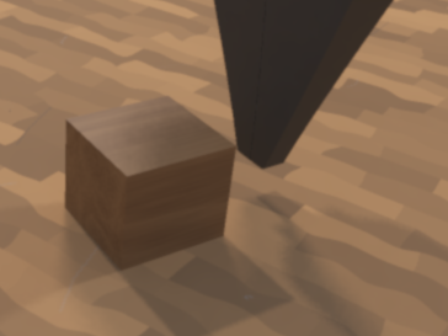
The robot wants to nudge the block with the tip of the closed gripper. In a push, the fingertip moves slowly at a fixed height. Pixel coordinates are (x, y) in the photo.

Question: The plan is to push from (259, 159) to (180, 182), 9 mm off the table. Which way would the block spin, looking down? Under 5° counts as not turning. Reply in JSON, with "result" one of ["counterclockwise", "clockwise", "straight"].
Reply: {"result": "straight"}
